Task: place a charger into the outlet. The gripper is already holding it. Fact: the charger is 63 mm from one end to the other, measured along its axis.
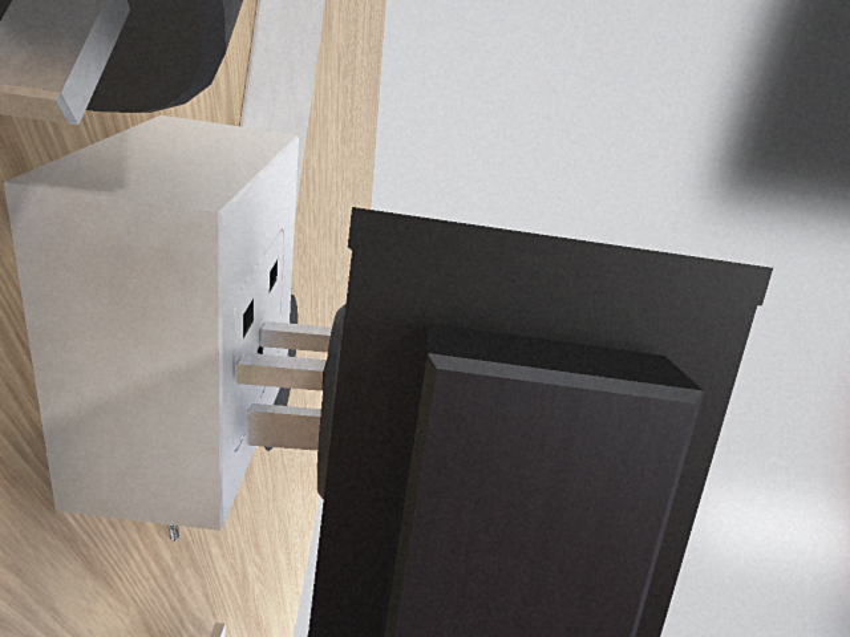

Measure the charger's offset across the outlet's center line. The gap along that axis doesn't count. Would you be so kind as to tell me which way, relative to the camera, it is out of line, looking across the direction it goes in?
Toward the camera

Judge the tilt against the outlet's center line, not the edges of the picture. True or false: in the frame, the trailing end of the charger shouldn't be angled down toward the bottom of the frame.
False

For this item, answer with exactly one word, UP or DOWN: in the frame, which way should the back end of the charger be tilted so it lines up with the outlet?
DOWN

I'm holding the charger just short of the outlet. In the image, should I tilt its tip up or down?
Up

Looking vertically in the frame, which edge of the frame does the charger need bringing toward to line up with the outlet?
The top edge

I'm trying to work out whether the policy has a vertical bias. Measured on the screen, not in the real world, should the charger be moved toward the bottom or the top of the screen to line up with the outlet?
Top

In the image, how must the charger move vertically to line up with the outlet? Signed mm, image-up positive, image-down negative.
+13 mm
